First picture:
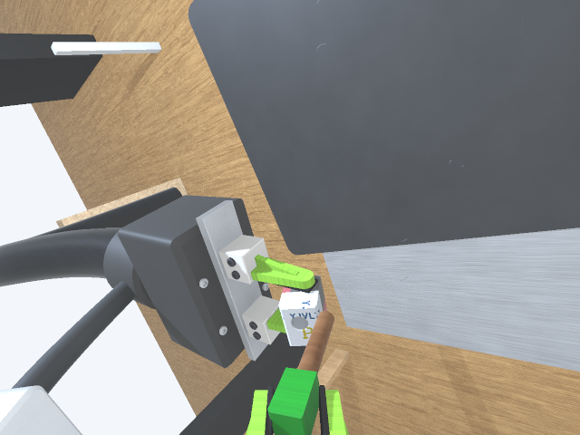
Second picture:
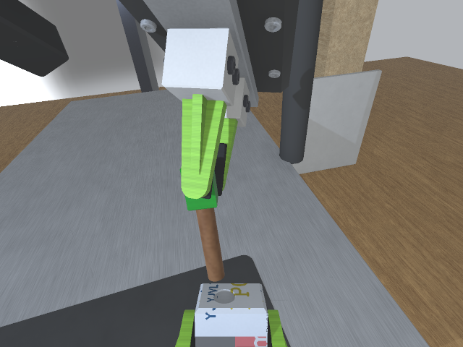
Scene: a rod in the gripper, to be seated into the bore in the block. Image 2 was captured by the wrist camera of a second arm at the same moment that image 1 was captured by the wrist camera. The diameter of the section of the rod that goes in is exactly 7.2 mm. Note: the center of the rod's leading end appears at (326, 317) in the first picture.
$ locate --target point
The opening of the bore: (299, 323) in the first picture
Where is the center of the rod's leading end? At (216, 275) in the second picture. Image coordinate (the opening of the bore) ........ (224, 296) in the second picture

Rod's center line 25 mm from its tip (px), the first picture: (311, 361)
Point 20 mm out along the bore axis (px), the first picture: (293, 361)
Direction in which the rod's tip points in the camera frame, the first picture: [0.33, -0.36, 0.87]
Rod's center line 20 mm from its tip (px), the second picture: (209, 235)
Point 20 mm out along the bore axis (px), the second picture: (224, 246)
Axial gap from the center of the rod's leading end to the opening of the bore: 0.9 mm
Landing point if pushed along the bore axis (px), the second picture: (216, 277)
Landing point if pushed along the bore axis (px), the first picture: (326, 316)
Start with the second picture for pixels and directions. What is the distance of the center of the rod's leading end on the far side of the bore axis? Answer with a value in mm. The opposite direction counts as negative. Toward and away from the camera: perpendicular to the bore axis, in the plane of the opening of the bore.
+13.1
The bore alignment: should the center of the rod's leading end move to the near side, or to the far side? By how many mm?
13.1 mm to the near side
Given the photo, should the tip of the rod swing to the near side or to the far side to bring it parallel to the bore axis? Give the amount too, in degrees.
8.7 deg to the near side
